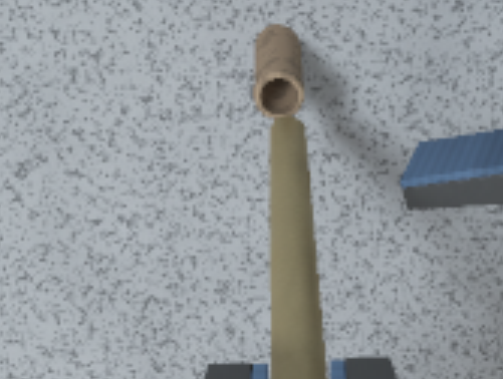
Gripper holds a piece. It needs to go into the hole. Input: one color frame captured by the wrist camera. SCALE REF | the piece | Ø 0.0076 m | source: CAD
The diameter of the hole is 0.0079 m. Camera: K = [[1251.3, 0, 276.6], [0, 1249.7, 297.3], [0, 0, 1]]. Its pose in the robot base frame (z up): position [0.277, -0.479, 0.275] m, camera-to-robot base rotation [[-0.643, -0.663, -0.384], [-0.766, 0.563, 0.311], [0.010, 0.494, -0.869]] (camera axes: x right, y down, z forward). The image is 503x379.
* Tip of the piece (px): (287, 133)
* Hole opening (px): (279, 96)
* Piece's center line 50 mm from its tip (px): (292, 231)
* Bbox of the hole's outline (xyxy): [259, 78, 298, 114]
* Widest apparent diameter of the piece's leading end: 37 px
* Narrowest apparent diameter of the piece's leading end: 35 px
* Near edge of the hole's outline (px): (278, 78)
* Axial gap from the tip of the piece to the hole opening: 3 mm
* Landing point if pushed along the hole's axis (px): (287, 128)

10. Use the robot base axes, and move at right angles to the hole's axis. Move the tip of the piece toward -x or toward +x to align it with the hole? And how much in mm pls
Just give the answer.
+x, 6 mm

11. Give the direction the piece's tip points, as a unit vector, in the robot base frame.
[-0.04, 0.03, -1.00]

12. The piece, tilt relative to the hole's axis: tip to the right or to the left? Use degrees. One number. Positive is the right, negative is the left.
0

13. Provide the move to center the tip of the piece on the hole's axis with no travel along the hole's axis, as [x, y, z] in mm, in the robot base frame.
[6.5, -3.2, 0.0]

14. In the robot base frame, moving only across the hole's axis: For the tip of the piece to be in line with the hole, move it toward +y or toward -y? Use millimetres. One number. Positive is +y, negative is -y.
-3

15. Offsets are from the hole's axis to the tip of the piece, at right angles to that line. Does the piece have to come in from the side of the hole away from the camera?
Yes

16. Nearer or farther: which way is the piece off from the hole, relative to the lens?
Farther

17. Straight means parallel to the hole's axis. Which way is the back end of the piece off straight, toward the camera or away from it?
Toward the camera, by 3°.
